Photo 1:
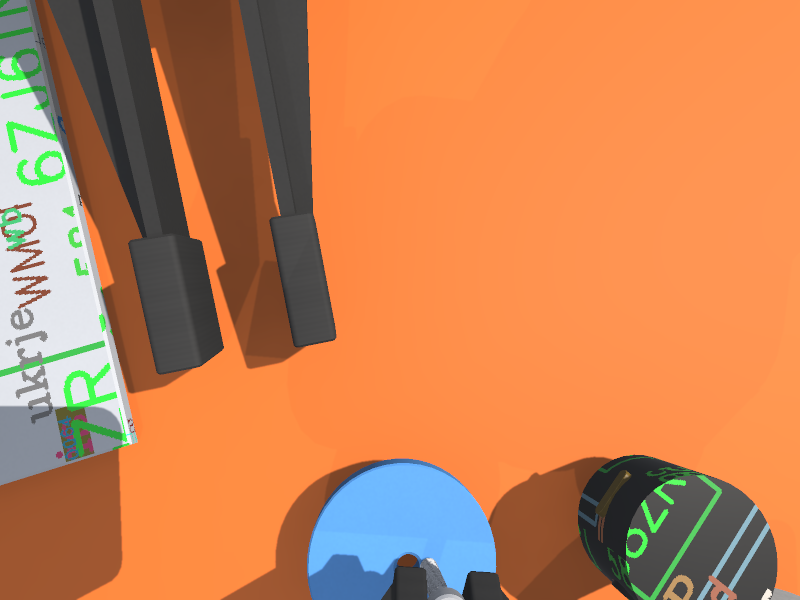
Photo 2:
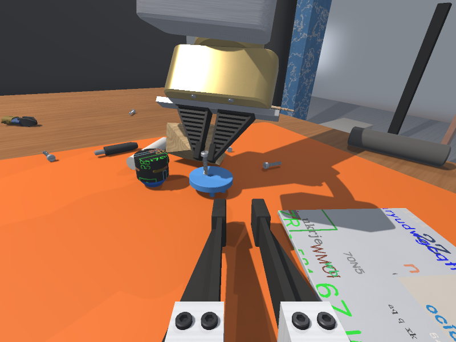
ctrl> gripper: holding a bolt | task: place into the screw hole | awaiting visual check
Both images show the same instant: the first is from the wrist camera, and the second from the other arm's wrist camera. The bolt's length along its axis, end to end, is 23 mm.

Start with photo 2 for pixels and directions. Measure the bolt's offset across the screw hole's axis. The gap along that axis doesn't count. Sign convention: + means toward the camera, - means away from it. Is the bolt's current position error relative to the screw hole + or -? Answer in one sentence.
The error is -.

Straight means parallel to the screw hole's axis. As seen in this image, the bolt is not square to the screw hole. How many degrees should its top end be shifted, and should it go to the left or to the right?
2 degrees, to the right

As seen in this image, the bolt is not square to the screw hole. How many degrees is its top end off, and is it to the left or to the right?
2 degrees, to the left
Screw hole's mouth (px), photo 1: x=408, y=567
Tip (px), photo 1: x=428, y=567
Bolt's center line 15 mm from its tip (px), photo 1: x=441, y=599
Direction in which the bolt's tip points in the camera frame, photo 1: [-0.09, 0.17, 0.98]
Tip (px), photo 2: x=205, y=174
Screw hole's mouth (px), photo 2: x=210, y=174
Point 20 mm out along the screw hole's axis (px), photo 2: x=210, y=155
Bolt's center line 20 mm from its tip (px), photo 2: x=205, y=154
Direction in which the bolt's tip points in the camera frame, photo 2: [-0.01, 0.87, 0.49]
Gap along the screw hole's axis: 0.0002 m
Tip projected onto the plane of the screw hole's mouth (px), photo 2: x=205, y=174
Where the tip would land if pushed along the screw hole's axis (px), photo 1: x=428, y=566

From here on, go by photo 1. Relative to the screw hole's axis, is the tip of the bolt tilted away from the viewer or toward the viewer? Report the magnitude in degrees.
Away, 1°
